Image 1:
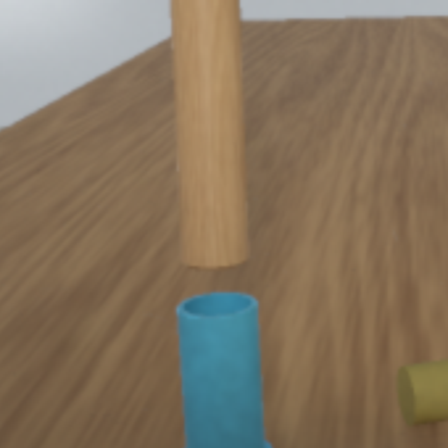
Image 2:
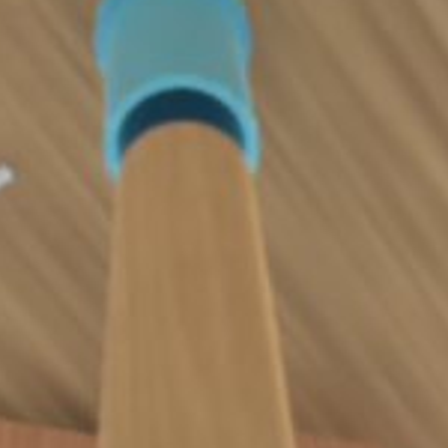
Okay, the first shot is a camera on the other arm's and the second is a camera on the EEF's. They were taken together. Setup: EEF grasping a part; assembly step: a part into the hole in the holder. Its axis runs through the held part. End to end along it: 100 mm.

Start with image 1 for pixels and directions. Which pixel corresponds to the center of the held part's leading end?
(215, 263)

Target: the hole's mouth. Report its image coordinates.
(217, 304)

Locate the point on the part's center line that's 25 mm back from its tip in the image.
(211, 171)

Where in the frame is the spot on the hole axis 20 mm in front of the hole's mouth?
(213, 232)

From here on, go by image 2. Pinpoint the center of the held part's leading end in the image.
(184, 183)

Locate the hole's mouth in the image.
(181, 148)

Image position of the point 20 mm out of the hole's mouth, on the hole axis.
(186, 211)

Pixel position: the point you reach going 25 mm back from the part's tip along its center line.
(188, 263)

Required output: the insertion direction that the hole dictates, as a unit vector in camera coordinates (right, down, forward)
[-0.14, -0.51, 0.85]

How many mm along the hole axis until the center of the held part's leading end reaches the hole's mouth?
11.5 mm

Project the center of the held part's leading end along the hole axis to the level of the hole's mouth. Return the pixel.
(181, 148)

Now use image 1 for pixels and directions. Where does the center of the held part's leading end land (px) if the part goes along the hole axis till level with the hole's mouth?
(217, 304)

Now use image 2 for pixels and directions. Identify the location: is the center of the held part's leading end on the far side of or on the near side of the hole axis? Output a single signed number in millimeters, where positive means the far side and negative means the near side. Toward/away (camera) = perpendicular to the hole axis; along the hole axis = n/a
0.0

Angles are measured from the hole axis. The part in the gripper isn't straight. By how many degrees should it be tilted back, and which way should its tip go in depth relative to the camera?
3°, tip toward the camera

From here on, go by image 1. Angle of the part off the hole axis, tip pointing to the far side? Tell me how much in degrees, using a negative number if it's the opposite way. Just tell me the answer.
-3

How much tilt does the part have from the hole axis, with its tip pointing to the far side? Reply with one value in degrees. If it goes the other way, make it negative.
-3
